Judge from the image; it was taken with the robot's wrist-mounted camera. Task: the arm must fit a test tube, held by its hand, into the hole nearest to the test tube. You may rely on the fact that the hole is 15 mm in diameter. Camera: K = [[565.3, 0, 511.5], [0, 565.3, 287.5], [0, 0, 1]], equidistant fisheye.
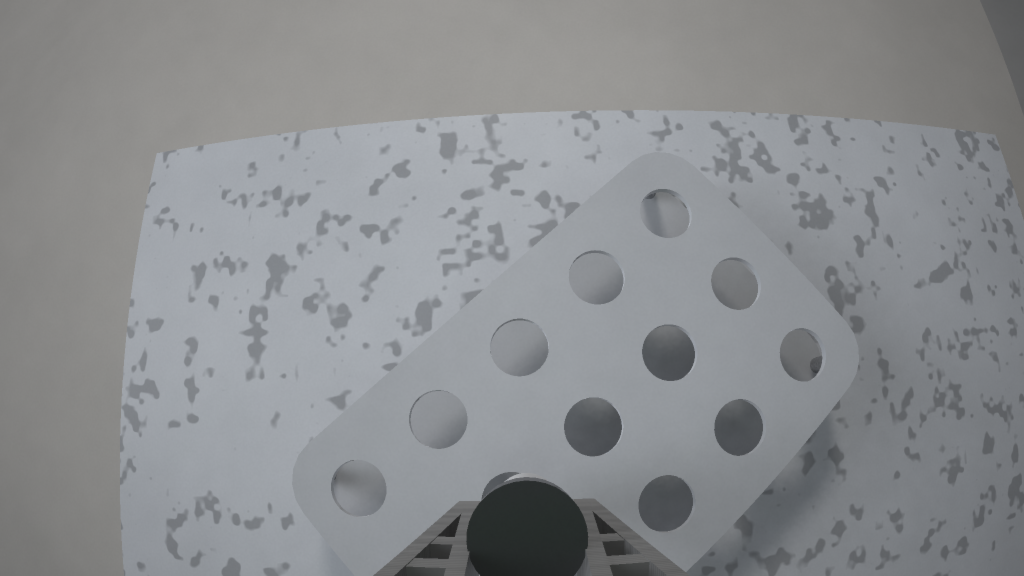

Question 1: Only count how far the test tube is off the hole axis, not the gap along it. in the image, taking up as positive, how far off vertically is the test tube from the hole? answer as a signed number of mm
+1 mm
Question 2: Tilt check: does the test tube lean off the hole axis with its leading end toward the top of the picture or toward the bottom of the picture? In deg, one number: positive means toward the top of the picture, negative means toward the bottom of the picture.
0
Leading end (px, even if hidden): (526,502)
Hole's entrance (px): (511,501)
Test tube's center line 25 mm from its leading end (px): (526,516)
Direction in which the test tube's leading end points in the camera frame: [0.02, 0.27, 0.96]
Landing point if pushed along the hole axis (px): (526,498)
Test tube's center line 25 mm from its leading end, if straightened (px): (526,516)
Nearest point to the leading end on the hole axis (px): (510,506)
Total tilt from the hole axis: 0°
